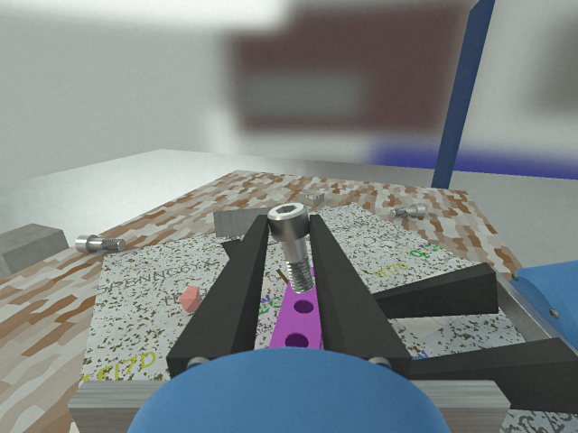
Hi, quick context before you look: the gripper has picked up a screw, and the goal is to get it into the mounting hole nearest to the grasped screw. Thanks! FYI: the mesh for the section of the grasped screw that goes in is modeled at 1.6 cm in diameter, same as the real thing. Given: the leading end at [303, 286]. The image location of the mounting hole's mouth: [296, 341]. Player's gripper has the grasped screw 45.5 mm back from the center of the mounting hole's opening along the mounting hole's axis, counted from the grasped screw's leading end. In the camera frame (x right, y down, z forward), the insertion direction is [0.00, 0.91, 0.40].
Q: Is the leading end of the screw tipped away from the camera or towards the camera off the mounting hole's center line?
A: Towards
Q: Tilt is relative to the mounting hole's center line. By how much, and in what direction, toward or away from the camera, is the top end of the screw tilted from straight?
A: 2° away from the camera
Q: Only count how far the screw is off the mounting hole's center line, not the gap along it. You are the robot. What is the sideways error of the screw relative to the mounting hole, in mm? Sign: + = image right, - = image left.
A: +3.6 mm
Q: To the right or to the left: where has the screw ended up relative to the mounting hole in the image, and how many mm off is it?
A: To the right, 3.6 mm
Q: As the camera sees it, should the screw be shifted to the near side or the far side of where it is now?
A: the near side
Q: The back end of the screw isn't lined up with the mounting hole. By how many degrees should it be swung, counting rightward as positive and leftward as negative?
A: +12°
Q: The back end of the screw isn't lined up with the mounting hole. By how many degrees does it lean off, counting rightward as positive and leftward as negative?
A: -12°
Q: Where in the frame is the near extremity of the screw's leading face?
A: [303, 293]
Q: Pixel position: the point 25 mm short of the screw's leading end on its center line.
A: [296, 255]
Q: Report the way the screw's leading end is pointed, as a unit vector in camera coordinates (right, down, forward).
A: [0.20, 0.92, 0.35]
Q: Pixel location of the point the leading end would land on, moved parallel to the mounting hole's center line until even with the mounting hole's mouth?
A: [301, 335]
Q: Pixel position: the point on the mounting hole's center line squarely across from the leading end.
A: [297, 292]
